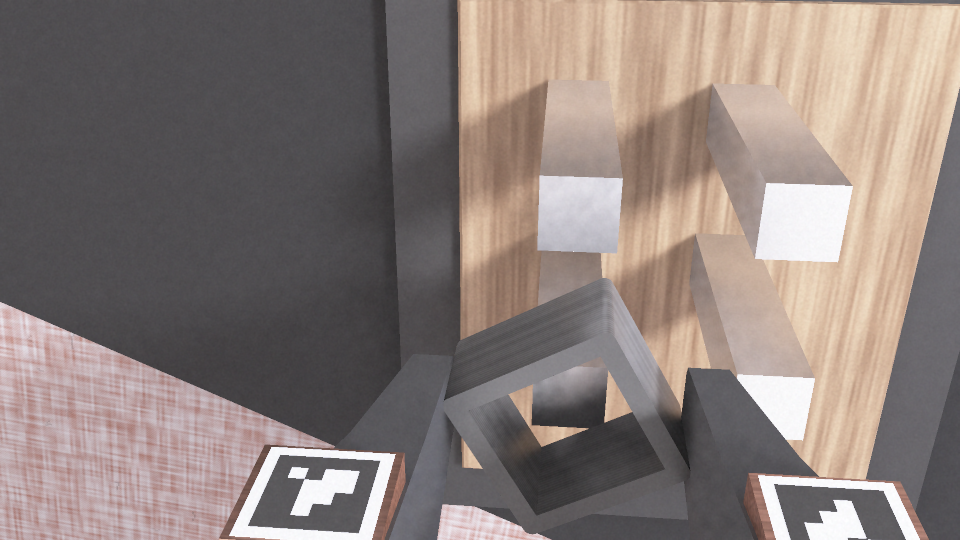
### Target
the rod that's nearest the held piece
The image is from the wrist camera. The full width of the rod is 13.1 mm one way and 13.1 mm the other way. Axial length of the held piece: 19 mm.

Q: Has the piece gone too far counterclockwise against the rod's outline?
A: Yes
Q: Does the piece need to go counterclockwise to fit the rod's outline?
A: No
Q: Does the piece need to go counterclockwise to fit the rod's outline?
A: No
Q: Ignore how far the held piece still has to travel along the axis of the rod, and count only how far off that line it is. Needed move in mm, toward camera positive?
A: -4.8 mm
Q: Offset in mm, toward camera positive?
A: 4.8 mm
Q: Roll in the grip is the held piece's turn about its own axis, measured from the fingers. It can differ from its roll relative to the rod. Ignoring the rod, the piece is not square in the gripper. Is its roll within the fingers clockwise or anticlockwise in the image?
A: Anticlockwise
